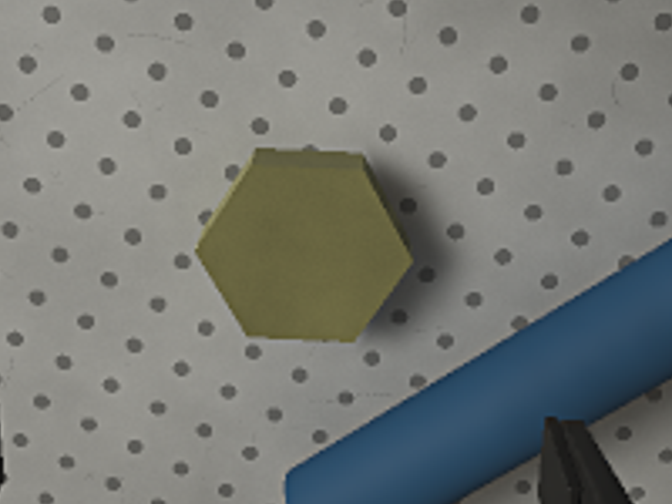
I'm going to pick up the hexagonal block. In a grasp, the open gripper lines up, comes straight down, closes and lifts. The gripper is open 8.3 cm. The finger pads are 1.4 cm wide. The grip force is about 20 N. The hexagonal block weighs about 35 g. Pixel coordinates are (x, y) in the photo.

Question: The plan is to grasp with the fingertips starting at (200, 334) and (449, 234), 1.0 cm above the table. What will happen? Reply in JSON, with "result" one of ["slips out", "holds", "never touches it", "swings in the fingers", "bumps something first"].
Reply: {"result": "holds"}
